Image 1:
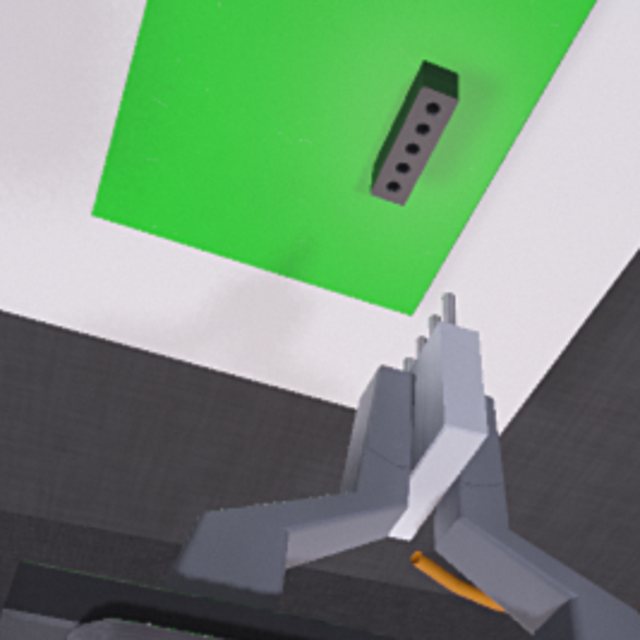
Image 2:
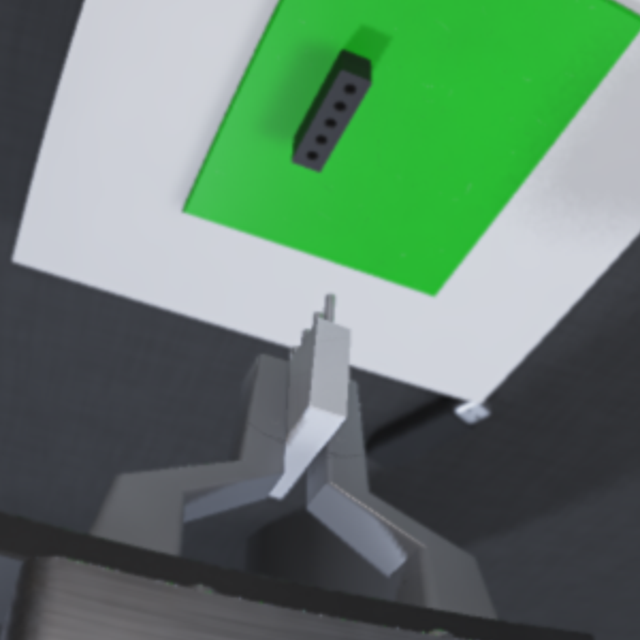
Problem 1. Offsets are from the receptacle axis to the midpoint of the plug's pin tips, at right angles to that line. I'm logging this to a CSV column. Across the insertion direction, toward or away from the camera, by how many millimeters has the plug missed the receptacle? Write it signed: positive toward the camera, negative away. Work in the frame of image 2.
-5.5

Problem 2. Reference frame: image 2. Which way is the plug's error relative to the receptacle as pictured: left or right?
Left

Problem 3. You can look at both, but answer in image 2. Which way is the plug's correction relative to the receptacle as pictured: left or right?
Right

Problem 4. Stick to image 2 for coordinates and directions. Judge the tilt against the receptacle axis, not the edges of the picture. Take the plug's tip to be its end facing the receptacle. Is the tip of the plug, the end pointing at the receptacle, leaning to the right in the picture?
Yes

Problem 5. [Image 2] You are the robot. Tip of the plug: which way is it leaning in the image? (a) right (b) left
a

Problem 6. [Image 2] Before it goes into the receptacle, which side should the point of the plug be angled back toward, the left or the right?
It should be angled back toward the left.
